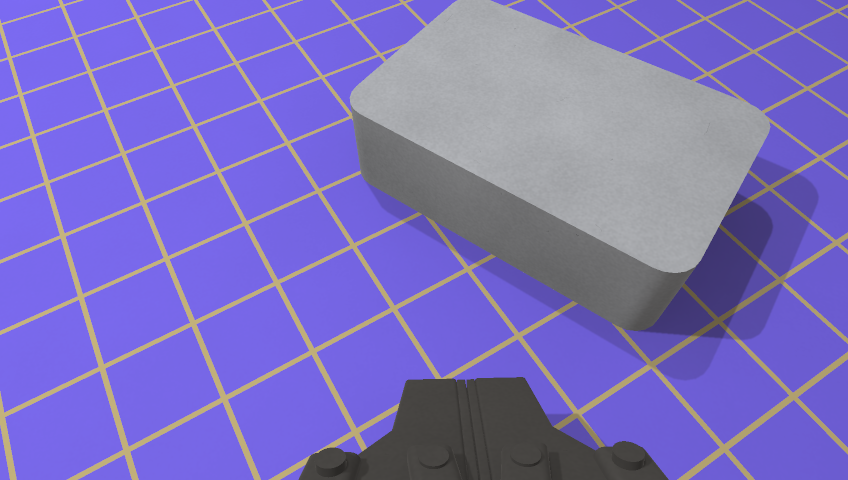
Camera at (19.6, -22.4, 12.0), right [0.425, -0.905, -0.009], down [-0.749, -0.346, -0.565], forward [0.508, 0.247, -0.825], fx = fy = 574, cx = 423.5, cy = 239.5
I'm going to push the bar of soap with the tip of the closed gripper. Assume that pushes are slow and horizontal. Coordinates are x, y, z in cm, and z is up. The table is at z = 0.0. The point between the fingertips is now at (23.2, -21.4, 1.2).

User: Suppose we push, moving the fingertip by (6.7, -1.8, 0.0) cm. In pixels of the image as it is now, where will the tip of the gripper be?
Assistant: (641, 186)

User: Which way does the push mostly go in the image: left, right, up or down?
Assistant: up

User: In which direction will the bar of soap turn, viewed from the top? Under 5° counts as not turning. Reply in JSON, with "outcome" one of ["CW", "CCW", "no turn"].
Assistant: {"outcome": "CCW"}
